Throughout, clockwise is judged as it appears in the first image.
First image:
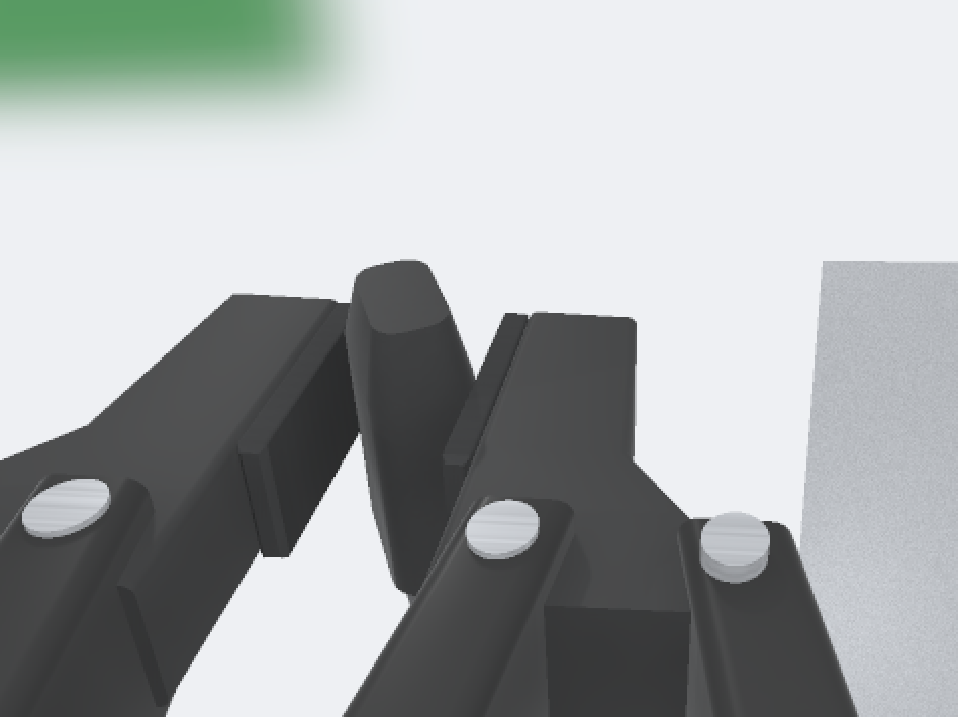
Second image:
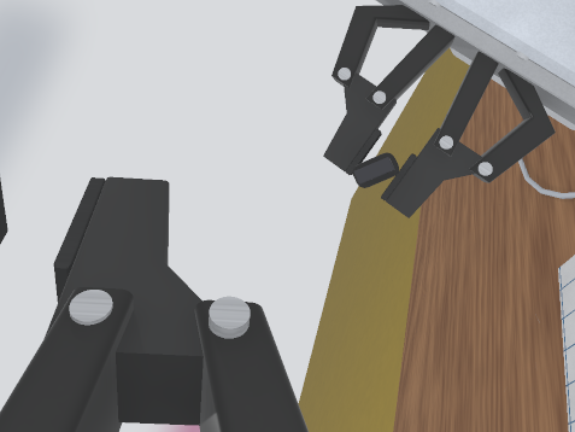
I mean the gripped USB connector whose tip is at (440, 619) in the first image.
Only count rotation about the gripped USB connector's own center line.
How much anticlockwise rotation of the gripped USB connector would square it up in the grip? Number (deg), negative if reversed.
-30.7
